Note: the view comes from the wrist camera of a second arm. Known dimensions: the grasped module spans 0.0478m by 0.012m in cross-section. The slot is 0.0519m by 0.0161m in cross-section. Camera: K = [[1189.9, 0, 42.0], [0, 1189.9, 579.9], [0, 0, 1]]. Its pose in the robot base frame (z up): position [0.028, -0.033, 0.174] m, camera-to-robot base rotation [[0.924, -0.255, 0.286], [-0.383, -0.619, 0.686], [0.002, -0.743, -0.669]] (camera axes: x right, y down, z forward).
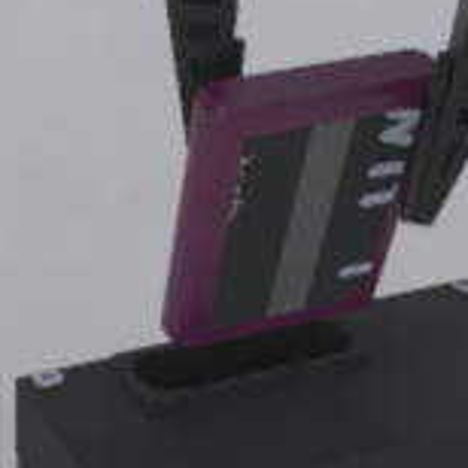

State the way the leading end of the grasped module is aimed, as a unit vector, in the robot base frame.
[0.02, 0.17, -0.98]

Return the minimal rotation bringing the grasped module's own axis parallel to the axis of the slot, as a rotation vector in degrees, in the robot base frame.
[-10, 1, 0]

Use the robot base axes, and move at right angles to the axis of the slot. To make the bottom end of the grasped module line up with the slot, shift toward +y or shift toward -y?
+y

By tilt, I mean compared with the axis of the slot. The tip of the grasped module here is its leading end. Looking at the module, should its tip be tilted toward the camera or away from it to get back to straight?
toward

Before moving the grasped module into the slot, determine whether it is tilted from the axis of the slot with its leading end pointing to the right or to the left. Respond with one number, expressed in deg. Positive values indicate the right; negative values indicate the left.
-5

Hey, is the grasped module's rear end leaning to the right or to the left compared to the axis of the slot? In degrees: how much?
5 degrees right

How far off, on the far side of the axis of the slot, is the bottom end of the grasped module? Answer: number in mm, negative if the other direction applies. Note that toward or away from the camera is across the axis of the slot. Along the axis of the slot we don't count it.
-5.6

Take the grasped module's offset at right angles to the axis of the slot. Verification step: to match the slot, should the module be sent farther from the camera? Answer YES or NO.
YES

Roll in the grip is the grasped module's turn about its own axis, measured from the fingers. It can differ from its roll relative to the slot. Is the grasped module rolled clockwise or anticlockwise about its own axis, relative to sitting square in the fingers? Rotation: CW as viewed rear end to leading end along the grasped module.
Anticlockwise

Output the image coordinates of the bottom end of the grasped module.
[267, 314]

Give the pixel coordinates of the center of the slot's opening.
[244, 351]

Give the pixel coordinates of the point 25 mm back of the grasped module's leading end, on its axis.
[292, 211]

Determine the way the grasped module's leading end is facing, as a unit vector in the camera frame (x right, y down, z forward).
[-0.05, 0.62, 0.79]

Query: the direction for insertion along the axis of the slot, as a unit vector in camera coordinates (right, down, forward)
[0.00, 0.74, 0.67]

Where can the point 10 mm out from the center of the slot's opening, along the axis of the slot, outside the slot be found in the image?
[250, 310]

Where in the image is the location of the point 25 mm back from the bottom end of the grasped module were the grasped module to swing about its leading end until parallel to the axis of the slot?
[283, 199]

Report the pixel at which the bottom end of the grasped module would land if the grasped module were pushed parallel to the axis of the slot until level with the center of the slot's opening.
[259, 366]

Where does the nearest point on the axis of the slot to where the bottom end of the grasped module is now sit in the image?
[251, 299]

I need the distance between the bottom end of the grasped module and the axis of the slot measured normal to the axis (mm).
6.7
